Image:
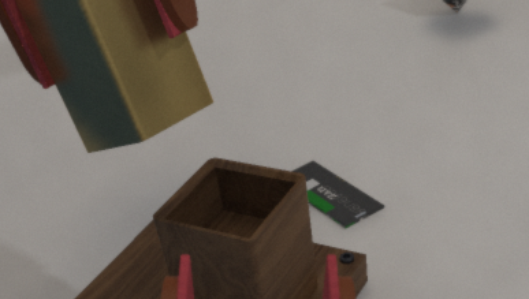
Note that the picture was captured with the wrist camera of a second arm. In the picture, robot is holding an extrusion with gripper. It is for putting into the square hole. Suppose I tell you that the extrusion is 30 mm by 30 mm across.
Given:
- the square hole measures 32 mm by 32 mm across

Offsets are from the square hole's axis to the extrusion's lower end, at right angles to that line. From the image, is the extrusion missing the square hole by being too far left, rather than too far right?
Yes

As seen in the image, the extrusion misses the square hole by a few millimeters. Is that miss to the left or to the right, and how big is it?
To the left, 19.3 mm

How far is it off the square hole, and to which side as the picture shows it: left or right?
19.3 mm to the left

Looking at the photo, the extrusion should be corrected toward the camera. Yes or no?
No

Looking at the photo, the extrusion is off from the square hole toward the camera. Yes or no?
Yes

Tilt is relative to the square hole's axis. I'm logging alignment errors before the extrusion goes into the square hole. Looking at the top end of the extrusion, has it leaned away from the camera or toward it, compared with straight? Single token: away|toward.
away

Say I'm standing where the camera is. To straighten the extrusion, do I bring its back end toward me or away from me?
Toward

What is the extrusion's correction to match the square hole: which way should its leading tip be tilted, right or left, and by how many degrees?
Left, 10 degrees
